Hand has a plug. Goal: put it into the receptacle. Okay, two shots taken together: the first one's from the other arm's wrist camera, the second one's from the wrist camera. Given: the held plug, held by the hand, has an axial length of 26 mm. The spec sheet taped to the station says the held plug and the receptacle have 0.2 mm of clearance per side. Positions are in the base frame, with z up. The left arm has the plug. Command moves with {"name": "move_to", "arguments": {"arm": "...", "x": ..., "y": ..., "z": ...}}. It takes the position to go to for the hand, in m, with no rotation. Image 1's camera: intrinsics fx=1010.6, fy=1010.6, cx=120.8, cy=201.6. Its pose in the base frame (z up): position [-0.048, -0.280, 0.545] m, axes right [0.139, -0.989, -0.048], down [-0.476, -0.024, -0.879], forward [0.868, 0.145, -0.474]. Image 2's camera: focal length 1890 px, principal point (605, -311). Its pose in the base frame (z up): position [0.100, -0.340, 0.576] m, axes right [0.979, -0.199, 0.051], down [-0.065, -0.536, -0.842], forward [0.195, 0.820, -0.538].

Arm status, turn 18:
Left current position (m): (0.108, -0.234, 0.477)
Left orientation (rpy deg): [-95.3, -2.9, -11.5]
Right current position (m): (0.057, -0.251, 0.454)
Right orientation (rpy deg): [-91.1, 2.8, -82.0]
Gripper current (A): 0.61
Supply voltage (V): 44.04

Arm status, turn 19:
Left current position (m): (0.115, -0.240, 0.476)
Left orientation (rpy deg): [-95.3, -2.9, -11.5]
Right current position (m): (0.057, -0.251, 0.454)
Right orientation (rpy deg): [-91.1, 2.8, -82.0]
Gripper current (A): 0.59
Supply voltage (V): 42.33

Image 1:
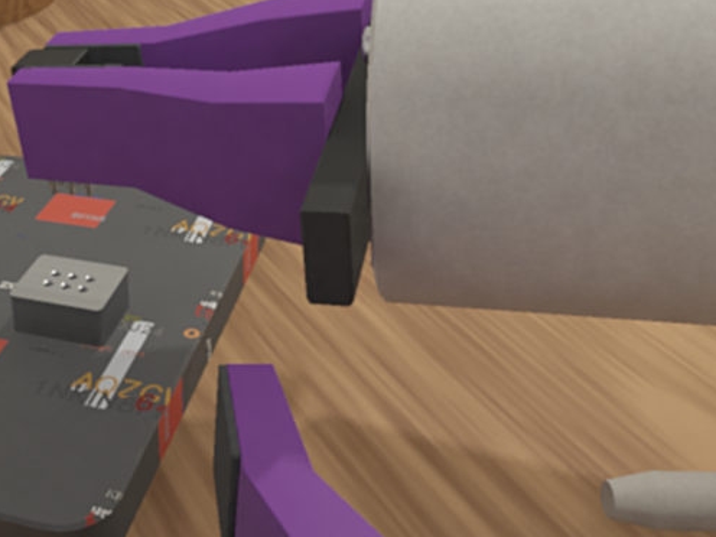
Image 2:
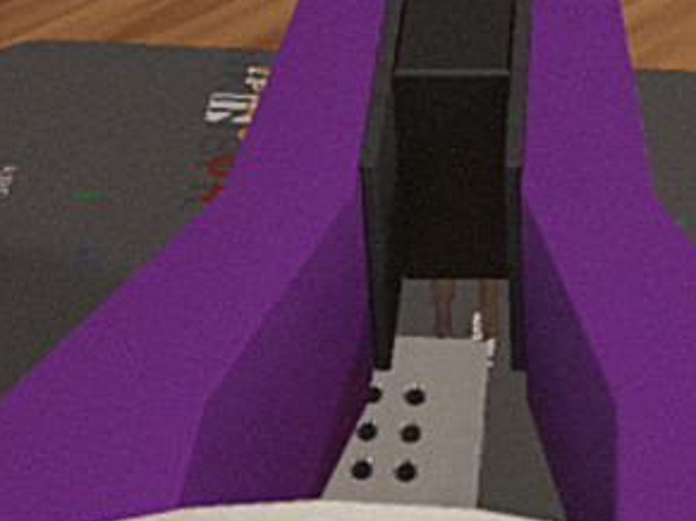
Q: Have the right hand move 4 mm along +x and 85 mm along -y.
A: {"name": "move_to", "arguments": {"arm": "right", "x": 0.061, "y": -0.336, "z": 0.454}}
